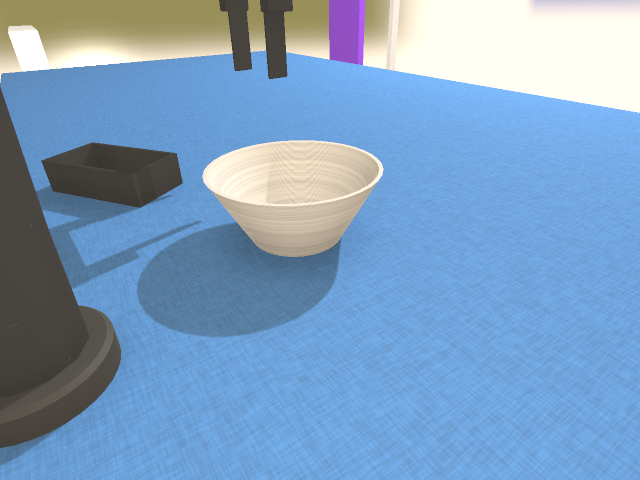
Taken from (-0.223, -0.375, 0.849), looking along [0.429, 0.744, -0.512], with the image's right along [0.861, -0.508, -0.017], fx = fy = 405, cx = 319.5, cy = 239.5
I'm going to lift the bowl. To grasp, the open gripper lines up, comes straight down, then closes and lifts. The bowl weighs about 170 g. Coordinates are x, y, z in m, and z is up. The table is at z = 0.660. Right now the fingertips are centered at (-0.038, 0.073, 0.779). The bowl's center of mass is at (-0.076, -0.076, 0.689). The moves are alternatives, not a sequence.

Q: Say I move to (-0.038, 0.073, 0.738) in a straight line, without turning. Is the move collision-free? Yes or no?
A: Yes

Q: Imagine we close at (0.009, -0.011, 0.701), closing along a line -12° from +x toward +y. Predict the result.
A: The fingers miss it, and close on air.

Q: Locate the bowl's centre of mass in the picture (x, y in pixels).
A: (295, 204)

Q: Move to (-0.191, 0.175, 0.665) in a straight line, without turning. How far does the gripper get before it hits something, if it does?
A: About 0.154 m

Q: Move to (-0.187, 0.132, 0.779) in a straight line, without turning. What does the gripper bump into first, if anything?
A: Nothing
